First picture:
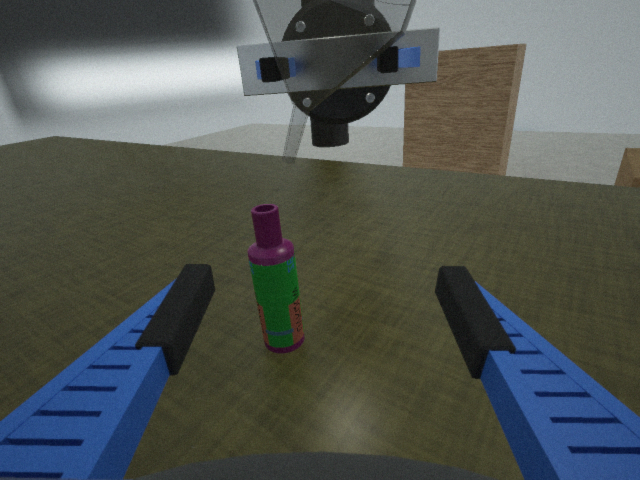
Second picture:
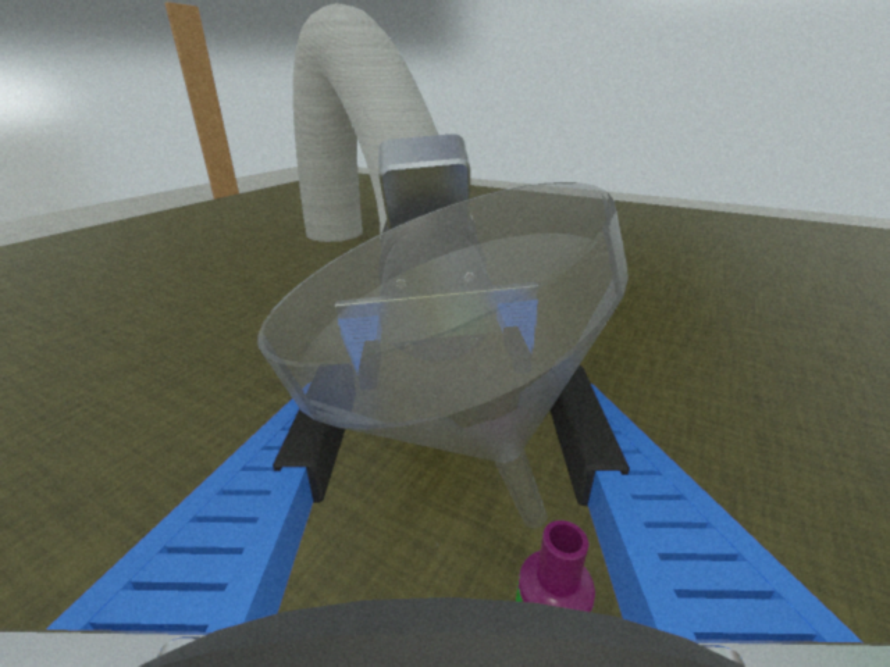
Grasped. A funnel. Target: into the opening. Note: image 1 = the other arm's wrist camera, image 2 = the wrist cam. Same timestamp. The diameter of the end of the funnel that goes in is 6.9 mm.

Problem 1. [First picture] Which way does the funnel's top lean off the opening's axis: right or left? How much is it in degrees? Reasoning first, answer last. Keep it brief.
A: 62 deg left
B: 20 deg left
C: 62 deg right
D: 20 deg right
Tip at [288, 161]
50 mm back along its center line: [320, 32]
If it were straight, that would be at [272, 27]
The difference has a component of 46.2 px right
At about 2.7 px/mm, that's 46.2 / 2.7 = 17.1 mm
Its top leans asin(17.1 / 50) = 20° that way, so its tip points left
=> D
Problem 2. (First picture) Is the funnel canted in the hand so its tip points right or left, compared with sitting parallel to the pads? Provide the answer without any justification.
Left
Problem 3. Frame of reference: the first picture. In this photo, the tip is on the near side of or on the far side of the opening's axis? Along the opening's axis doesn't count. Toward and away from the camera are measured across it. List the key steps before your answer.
The first picture: tip at [288, 161], opening at [264, 208]
The second picture: tip at [535, 517], opening at [565, 538]
Let g be the gap along the axis, d the offset away from the first picture's camera, and s the offset to the right in the first picture
s ≈ 12.8 mm
In the first picture it looks 18.5 mm out along the axis: 0.94 g + 0.35 d - 0.01 s = 18.5
In the second picture it looks 2.1 mm out along the axis: 0.62 g - 0.63 d - 0.46 s = 2.1
Solving: g = 18.0 mm, d = 5.0 mm
=> Far side
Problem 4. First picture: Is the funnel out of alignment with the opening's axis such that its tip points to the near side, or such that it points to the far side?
Far side
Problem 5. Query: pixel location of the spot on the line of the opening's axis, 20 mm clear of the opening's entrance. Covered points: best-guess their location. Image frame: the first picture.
[257, 163]
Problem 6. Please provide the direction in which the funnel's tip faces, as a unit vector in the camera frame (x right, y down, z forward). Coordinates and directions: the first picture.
[-0.28, 0.84, 0.46]
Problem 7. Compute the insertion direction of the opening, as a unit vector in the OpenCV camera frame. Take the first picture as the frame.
[0.07, 0.89, 0.44]
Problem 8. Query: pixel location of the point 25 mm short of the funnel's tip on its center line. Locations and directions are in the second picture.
[503, 441]
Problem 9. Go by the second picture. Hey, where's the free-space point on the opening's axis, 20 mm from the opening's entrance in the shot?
[576, 485]
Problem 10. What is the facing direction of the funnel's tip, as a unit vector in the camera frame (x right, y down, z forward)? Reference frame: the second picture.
[0.35, 0.82, 0.45]
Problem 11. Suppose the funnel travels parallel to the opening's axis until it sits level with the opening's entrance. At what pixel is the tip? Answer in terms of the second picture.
[528, 566]
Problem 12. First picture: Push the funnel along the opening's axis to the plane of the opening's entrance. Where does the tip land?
[292, 201]
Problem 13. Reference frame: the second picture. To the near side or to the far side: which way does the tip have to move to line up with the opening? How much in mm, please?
11.2 mm to the far side
